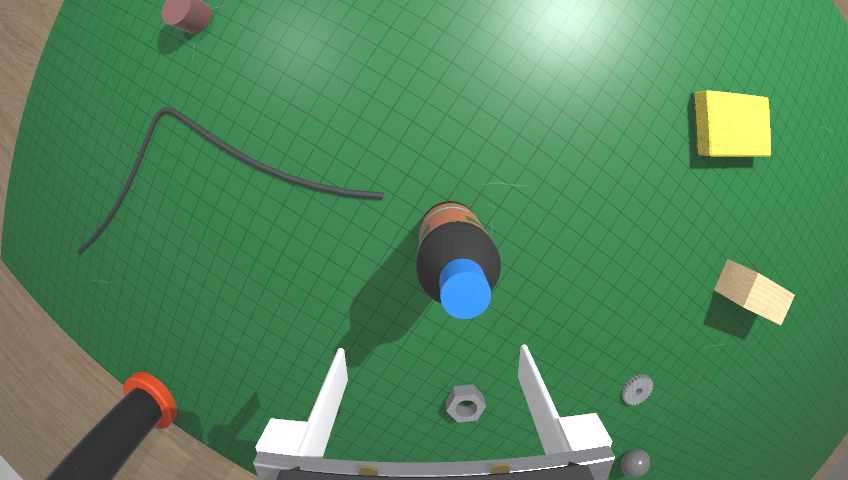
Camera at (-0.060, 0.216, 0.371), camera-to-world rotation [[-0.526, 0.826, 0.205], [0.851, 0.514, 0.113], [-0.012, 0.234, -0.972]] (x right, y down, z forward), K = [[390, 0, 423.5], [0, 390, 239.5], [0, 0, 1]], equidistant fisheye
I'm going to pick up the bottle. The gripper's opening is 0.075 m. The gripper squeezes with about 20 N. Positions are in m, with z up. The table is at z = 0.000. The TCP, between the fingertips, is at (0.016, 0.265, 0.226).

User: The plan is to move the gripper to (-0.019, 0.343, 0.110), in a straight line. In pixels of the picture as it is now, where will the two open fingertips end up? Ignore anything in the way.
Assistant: (496, 292) and (592, 288)

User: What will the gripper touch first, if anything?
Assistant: The bottle

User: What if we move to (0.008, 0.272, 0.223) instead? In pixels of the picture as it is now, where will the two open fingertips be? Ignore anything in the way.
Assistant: (371, 355) and (541, 350)

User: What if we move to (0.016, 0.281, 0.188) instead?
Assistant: (387, 341) and (527, 337)

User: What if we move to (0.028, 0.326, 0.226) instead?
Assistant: (449, 438) and (595, 424)

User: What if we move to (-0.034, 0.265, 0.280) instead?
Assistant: (394, 339) and (653, 324)

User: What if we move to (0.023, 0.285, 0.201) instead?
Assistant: (384, 367) and (530, 363)

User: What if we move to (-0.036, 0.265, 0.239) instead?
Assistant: (404, 280) and (601, 274)

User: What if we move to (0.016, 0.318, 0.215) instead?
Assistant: (447, 401) and (591, 389)

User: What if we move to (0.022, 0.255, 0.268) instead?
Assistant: (293, 421) and (509, 423)
